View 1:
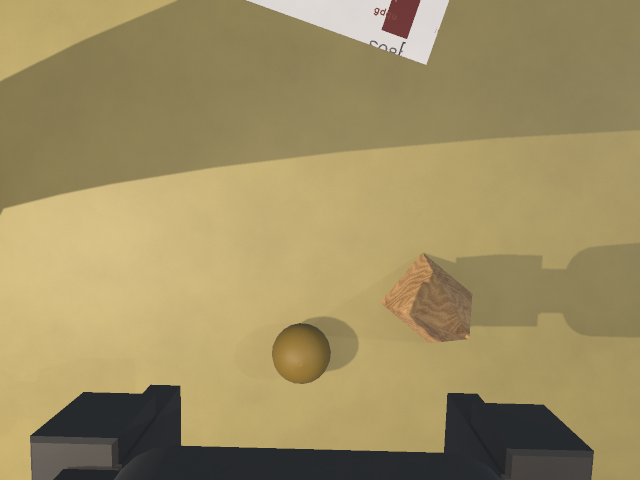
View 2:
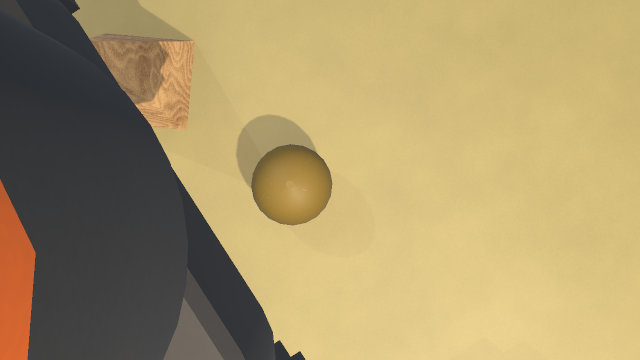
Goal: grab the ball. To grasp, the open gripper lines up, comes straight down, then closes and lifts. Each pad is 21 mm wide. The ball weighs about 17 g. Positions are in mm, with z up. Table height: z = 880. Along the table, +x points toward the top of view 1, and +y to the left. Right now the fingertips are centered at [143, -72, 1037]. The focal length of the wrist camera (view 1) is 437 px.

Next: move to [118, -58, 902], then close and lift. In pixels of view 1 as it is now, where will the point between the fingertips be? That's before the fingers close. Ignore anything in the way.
[294, 350]

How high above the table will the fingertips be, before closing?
22 mm

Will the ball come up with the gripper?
Yes

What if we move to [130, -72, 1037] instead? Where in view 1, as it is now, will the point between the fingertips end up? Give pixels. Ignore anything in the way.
[313, 457]

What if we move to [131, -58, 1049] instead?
[265, 478]

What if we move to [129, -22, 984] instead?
[204, 388]

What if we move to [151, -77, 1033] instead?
[328, 390]

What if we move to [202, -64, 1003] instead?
[294, 230]

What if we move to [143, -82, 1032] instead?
[345, 412]

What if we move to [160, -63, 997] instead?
[292, 331]
